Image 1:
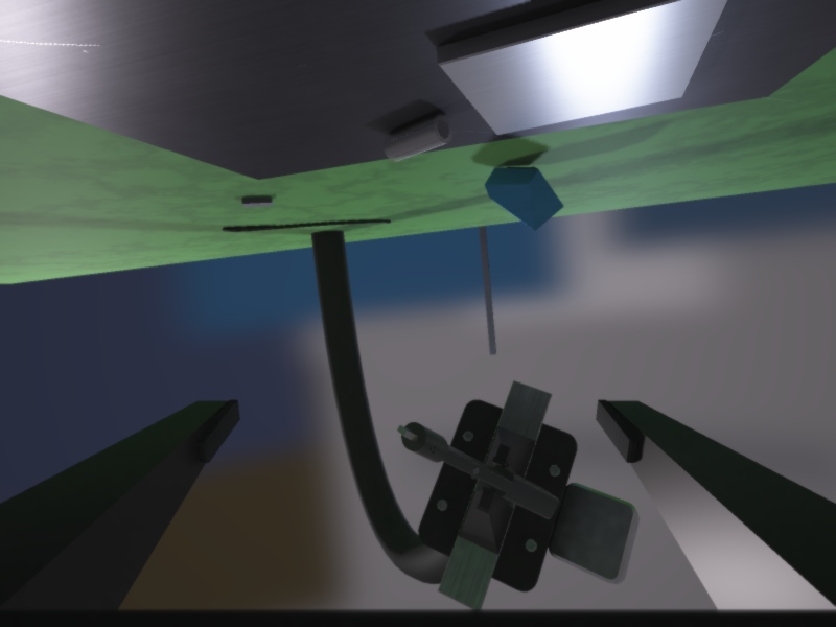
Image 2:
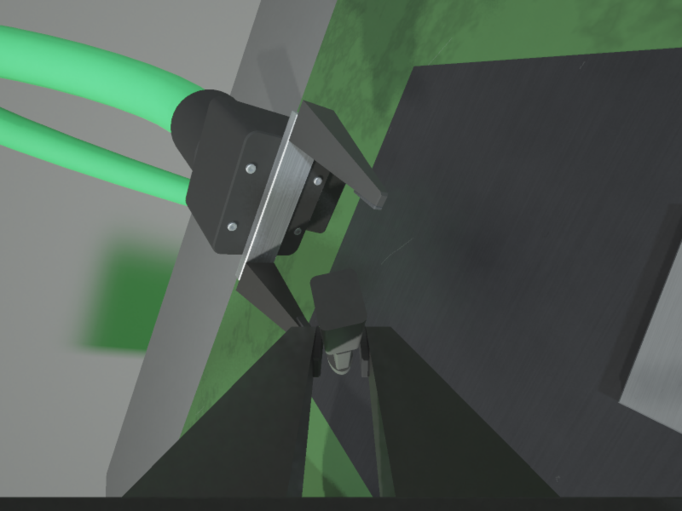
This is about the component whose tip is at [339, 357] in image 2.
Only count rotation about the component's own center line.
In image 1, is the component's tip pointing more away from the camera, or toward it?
Toward
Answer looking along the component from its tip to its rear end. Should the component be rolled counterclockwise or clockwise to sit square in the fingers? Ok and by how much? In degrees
12.8° counterclockwise
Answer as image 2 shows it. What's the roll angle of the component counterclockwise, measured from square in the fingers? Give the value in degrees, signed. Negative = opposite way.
12.8
